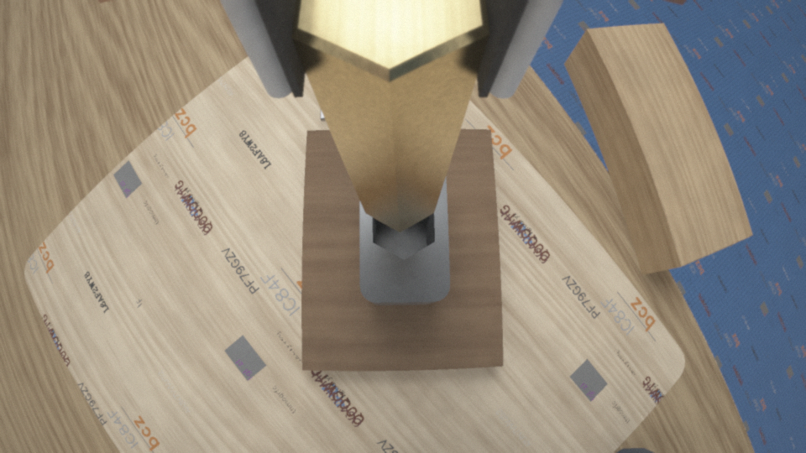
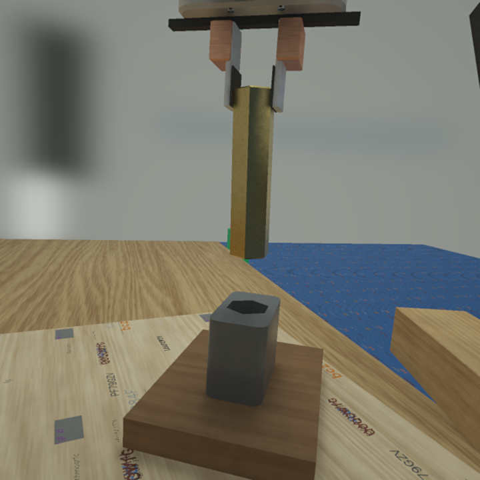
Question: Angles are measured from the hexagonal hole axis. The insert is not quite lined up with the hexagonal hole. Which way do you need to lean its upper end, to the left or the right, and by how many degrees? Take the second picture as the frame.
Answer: To the right, 2.1°
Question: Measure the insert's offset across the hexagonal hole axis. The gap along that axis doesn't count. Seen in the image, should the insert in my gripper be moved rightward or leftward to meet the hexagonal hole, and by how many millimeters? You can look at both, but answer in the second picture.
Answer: Rightward, 2 mm
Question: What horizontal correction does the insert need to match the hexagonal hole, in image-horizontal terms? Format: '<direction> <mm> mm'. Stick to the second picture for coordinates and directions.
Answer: right 2 mm
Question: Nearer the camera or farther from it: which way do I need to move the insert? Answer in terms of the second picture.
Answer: Nearer the camera.
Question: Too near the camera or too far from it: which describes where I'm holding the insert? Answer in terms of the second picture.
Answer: Too far from it.
